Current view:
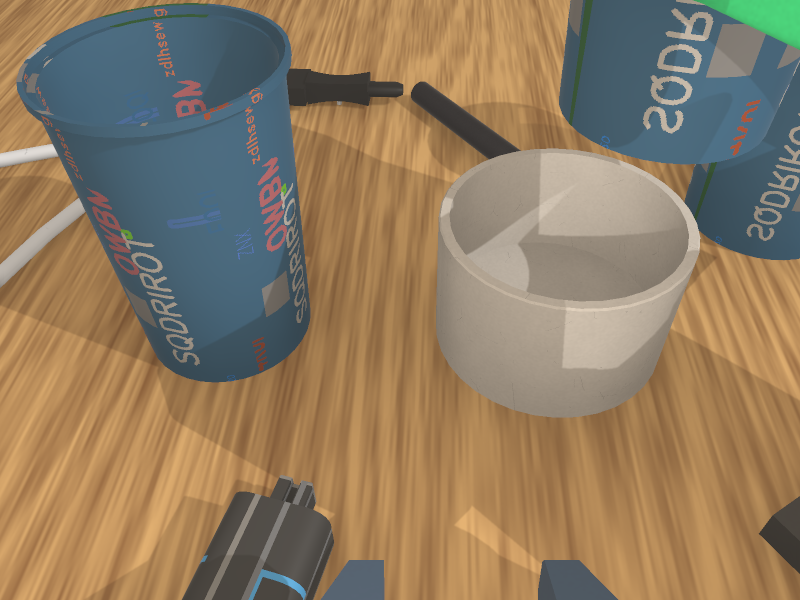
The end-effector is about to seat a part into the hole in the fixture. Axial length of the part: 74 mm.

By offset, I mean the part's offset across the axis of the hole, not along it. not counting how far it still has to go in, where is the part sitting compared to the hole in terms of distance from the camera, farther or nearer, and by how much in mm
farther, 14 mm

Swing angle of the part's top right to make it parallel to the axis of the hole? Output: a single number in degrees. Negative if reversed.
0

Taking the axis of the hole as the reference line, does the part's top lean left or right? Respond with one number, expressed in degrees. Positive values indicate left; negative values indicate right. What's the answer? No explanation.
0

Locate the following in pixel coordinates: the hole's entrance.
[566, 218]

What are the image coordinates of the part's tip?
[660, 107]

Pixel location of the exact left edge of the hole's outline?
[454, 196]

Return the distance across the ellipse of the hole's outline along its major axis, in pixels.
240

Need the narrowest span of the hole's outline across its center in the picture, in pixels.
145

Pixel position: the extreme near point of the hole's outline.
[543, 296]

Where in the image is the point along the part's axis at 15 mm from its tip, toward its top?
[679, 37]

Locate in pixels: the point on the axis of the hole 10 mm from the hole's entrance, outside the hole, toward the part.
[573, 181]

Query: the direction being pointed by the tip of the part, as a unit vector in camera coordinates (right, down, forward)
[0.02, 0.70, 0.71]

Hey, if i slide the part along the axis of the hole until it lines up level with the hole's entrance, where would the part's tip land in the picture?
[636, 193]

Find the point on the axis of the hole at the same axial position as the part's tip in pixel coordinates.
[583, 131]
